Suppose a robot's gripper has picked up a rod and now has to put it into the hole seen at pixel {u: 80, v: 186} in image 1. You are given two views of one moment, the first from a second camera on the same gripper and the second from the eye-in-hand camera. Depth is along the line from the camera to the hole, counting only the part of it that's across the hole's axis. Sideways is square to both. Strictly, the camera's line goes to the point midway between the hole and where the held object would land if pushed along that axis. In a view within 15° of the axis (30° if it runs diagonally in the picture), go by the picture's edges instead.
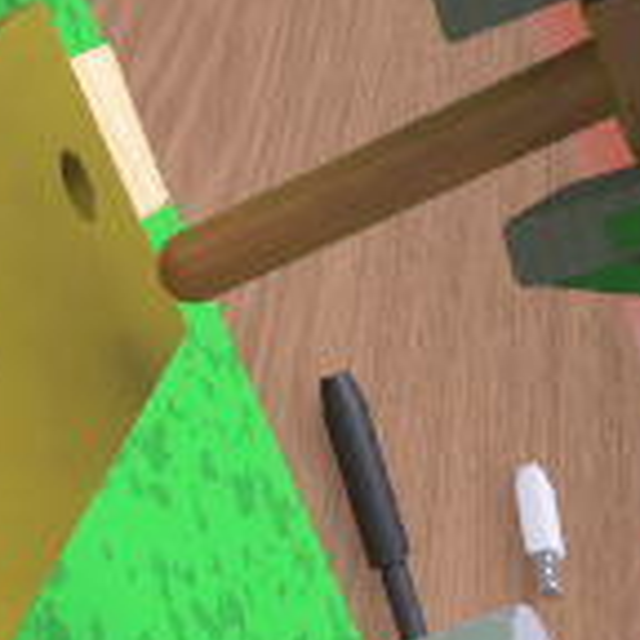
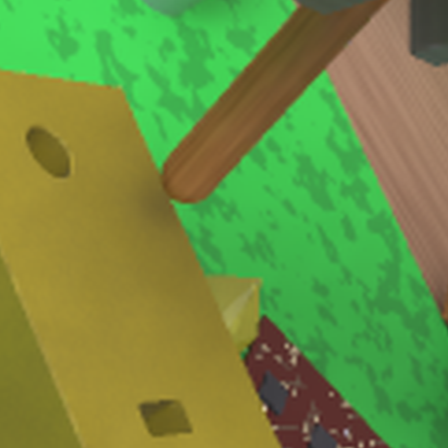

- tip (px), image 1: (161, 281)
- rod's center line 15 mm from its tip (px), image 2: (255, 100)
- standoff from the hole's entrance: 7 mm
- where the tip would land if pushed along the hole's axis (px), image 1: (90, 308)
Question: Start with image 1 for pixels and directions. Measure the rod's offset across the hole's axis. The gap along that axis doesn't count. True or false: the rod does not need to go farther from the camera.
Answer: False
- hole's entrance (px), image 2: (50, 151)
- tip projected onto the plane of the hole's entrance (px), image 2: (129, 228)
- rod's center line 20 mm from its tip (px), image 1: (368, 185)
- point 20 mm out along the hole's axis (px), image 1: (275, 106)
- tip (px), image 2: (172, 194)
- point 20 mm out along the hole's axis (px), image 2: (170, 44)
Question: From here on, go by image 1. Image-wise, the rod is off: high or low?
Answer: Low
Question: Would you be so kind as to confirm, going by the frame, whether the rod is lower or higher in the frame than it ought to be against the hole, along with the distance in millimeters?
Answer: Lower, 10 mm
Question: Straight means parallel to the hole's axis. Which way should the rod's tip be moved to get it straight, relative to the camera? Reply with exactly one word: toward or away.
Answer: away
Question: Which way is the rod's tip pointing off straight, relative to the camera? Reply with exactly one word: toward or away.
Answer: toward
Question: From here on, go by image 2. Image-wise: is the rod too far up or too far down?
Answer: Too far down
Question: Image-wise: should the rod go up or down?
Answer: Up
